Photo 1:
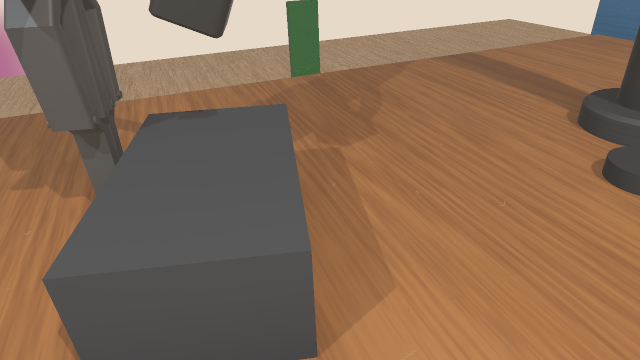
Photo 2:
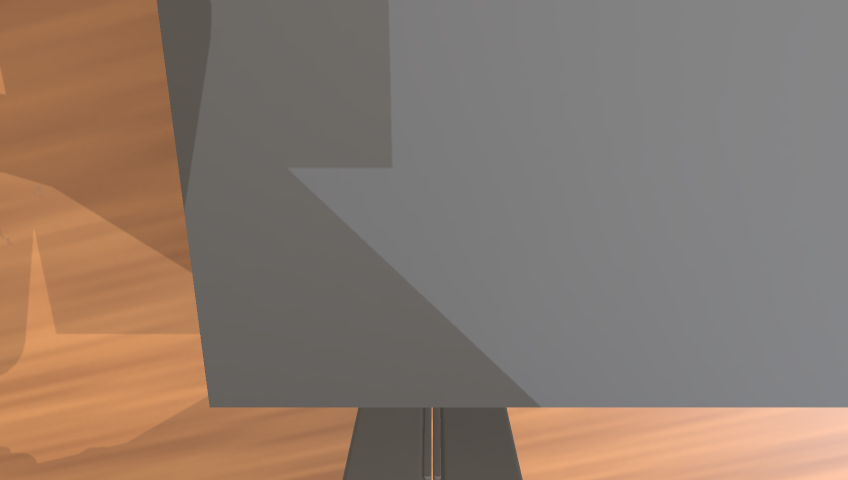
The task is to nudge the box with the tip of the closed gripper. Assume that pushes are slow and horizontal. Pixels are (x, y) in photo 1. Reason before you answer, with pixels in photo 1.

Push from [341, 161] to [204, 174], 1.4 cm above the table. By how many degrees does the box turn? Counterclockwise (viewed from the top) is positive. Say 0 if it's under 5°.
Center of mass: [214, 208]
Looking along the push, its line passes 6.0 cm right of the center of mass.
Pushing on the right turns it counterclockwise.
Answer: 35
